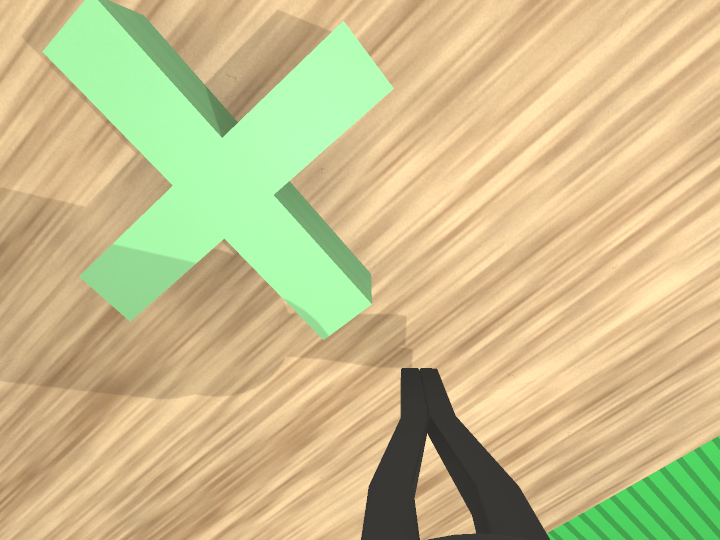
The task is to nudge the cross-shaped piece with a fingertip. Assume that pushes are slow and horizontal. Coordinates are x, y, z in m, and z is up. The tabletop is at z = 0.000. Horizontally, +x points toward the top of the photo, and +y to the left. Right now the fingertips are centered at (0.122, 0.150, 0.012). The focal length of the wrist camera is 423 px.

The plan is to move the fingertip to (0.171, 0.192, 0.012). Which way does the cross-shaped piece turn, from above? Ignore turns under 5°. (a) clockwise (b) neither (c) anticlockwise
b

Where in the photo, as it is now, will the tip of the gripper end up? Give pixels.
(311, 263)
